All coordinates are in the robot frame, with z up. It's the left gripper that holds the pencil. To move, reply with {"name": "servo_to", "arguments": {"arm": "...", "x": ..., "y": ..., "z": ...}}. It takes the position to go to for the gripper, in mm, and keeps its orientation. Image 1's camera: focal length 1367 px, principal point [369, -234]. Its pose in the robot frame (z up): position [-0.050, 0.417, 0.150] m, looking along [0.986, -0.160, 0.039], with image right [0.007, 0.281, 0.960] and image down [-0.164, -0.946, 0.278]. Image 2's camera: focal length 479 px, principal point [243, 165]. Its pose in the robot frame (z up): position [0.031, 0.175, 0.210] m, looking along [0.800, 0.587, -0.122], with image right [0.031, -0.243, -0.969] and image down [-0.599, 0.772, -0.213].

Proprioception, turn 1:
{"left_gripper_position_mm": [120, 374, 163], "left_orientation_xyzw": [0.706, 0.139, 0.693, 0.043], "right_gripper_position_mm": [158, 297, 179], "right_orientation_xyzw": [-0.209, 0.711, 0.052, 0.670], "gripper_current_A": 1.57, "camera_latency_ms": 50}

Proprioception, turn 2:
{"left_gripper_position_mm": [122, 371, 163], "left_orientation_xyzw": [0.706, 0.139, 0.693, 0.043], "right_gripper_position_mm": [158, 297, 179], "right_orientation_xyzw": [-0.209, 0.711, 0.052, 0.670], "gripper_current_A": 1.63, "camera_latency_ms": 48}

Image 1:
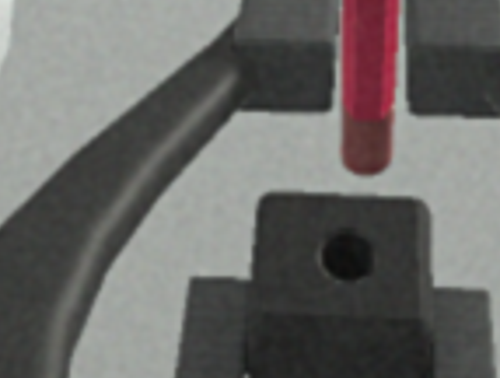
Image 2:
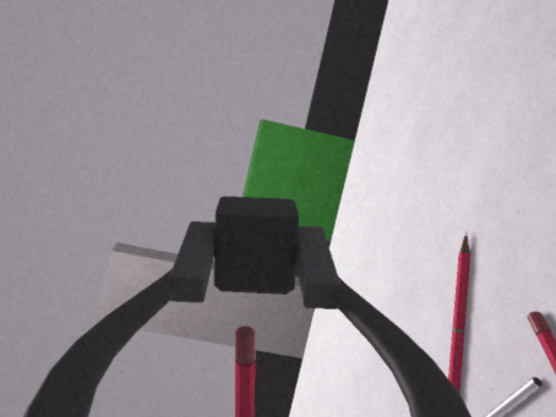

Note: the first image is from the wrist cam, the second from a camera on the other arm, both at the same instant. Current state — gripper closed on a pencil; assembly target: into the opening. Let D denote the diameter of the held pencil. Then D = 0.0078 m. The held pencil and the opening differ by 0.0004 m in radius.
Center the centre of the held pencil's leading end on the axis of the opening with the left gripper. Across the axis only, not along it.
{"name": "servo_to", "arguments": {"arm": "left", "x": 120, "y": 370, "z": 162}}
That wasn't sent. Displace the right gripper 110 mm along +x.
{"name": "servo_to", "arguments": {"arm": "right", "x": 268, "y": 297, "z": 179}}
